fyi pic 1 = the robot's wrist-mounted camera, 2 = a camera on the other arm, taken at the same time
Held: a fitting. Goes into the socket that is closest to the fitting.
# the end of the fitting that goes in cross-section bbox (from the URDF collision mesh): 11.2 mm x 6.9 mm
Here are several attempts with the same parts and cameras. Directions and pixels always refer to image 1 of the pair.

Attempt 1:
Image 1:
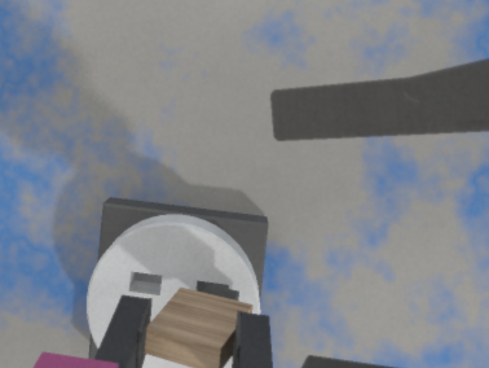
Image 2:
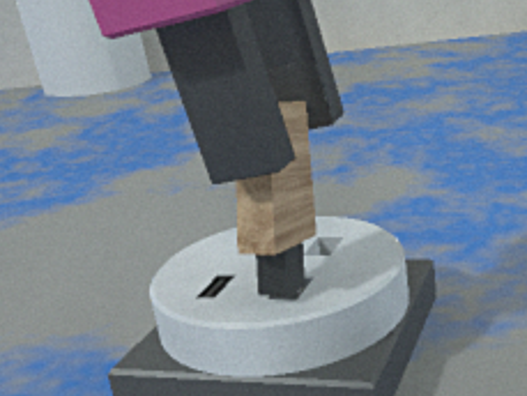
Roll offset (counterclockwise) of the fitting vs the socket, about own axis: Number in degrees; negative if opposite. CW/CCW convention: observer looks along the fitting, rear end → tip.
0
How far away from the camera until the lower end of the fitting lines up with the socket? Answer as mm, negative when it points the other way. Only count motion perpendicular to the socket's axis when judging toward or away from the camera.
0
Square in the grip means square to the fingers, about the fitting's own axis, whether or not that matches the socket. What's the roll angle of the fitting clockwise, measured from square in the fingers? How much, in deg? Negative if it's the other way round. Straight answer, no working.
0
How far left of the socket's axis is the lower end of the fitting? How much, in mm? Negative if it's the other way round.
-4
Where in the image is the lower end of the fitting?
[223, 296]
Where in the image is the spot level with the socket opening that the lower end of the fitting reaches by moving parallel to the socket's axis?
[223, 295]
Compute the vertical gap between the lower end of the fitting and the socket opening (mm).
1

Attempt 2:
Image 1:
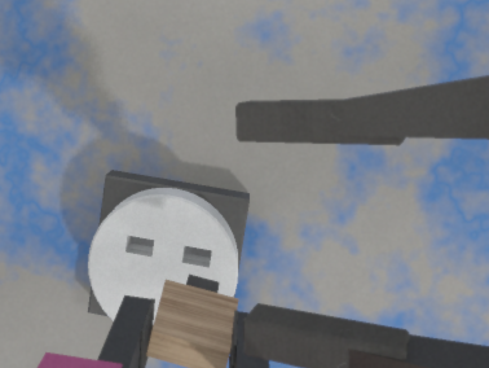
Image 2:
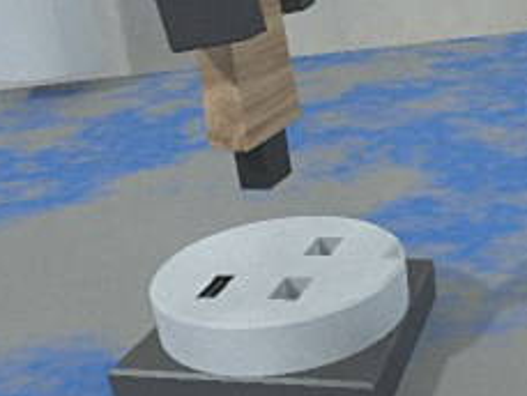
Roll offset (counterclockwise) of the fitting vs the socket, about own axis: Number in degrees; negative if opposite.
-4
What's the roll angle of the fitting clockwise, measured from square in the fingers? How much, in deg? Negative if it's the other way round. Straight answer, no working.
7
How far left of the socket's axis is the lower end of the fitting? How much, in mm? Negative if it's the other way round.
-4
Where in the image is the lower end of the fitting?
[202, 286]
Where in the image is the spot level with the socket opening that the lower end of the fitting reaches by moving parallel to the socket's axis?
[207, 257]
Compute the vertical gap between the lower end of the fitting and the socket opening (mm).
28

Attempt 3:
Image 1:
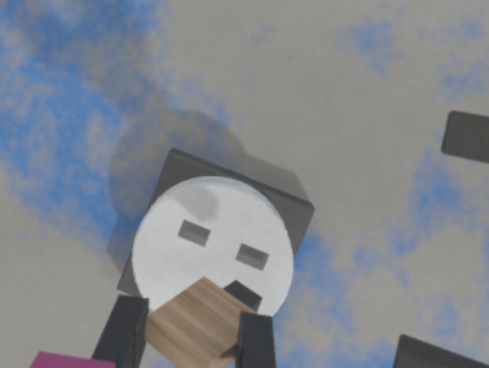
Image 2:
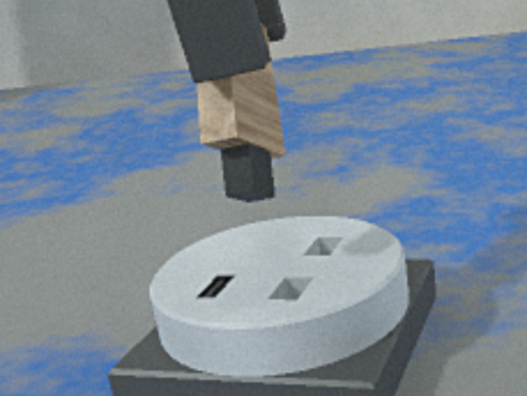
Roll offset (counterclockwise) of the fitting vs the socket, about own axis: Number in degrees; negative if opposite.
1
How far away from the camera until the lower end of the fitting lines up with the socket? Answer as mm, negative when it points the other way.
-6
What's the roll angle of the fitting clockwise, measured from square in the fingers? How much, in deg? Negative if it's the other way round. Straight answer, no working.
14
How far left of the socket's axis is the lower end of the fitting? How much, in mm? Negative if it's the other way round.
3
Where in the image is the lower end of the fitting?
[246, 296]
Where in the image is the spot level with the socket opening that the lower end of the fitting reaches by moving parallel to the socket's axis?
[245, 271]
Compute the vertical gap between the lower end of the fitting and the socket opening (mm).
23

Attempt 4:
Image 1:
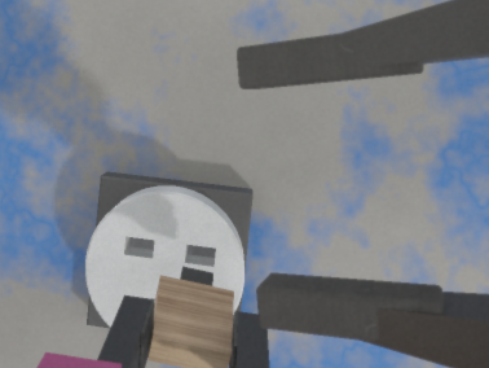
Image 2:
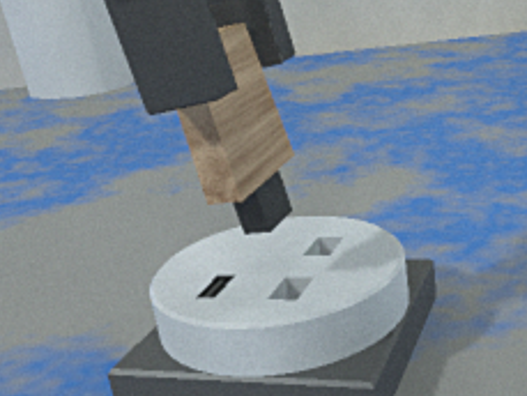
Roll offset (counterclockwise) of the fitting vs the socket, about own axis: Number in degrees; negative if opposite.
-6
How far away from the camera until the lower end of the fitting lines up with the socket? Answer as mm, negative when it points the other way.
-3
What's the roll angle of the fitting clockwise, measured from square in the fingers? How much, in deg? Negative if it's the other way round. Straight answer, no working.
6
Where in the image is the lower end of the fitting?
[196, 277]
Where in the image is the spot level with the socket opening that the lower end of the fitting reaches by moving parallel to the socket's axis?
[199, 262]
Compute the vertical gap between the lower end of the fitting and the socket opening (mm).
17
